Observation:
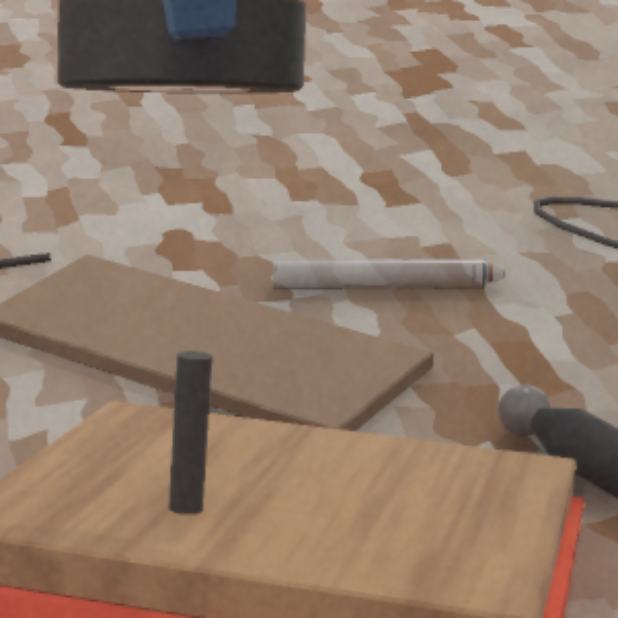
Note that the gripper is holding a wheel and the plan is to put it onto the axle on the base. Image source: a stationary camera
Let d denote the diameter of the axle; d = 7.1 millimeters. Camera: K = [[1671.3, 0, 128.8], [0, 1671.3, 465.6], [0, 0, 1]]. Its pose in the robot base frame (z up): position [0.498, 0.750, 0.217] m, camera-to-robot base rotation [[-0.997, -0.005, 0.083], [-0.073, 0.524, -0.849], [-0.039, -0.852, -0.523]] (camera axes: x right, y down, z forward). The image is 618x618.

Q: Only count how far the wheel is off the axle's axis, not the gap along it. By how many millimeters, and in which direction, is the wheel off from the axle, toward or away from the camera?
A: 7.6 mm away from the camera
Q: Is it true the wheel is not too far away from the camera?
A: No
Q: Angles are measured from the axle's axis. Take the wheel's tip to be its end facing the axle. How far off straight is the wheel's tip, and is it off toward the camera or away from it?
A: 6°, toward the camera
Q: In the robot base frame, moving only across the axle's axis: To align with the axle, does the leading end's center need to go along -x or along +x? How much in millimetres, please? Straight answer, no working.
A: -x, 6.0 mm
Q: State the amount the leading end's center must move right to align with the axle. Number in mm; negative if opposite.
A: 5.8
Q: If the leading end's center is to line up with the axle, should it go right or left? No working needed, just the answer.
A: Right
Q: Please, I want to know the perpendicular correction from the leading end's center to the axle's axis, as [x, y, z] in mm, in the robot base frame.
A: [-6.0, 7.2, 1.6]
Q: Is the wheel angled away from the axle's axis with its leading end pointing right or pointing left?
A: Right
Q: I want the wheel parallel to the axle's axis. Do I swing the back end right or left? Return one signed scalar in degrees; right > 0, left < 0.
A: 2
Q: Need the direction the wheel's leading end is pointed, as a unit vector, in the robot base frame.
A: [0.03, 0.36, -0.93]
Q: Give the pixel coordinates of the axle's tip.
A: x=194, y=355
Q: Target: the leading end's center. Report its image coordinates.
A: x=180, y=89
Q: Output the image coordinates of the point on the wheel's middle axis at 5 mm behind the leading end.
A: x=180, y=62
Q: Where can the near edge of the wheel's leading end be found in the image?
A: x=178, y=84
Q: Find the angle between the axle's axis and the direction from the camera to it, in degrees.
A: 77°
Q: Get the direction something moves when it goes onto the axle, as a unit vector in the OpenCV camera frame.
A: [-0.05, 0.96, 0.29]
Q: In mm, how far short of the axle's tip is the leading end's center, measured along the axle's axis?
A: 50.9 mm
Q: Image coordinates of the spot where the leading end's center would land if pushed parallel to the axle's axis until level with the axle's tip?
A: x=166, y=345
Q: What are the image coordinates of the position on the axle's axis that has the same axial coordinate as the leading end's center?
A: x=209, y=93
